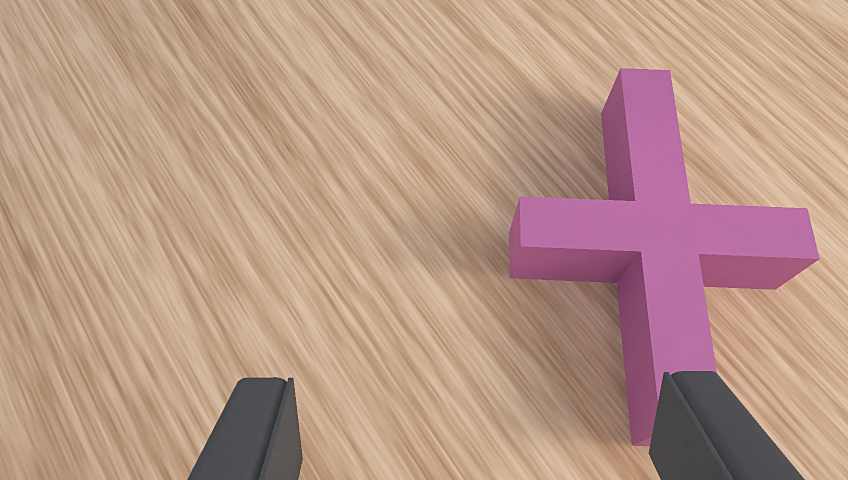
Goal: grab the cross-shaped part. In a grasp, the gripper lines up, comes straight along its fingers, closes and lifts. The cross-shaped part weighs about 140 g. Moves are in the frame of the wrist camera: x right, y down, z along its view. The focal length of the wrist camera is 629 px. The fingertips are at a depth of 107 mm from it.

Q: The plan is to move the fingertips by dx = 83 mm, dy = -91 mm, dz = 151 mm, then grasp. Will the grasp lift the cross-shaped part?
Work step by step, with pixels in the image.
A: Open fingertips: (574, 92) and (722, 91)
Their height above the table: 33 mm
Way in: clear.
The fingers overlap it by 8 mm from their tips.
Width at the pads: 21 mm
Once gripped, the pads press on it head-on.
Weight: about 140 g
Center of mass: (652, 244)
The pads can hold that.
Answer: Yes.

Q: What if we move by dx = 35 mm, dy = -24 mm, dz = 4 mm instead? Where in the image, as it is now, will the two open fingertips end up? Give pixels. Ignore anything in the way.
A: (498, 274) and (842, 269)

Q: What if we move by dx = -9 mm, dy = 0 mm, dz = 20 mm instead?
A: (272, 391) and (573, 386)

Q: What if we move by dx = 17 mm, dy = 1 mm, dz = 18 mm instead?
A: (403, 399) and (708, 394)

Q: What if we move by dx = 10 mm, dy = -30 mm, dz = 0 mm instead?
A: (355, 242) and (711, 237)
